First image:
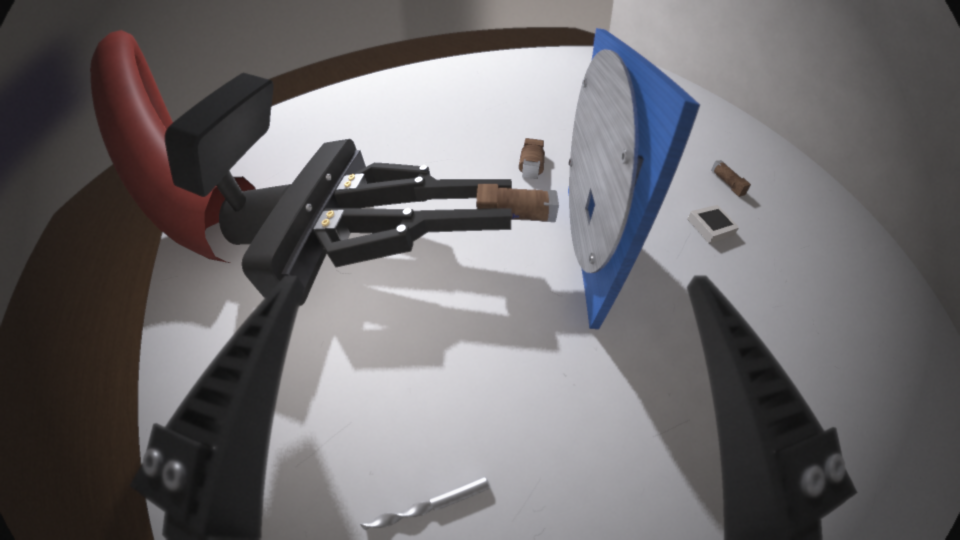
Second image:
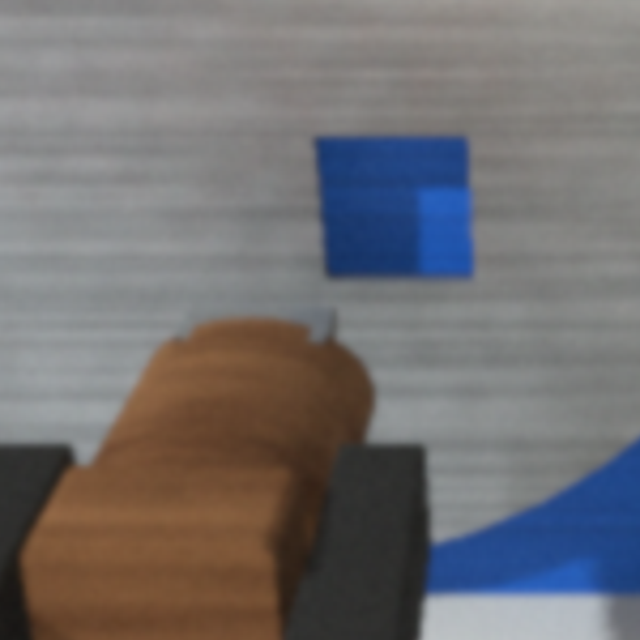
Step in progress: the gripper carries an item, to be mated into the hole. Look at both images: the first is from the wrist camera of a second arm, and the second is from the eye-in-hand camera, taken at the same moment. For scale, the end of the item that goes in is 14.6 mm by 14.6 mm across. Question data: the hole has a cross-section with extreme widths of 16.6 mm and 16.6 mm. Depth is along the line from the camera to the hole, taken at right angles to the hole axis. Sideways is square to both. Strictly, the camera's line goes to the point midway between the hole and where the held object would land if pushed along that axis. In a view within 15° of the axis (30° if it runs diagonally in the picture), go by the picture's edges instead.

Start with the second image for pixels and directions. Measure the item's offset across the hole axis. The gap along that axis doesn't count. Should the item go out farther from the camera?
No
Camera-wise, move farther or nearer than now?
Nearer
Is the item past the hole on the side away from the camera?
Yes
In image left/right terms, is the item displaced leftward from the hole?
Yes
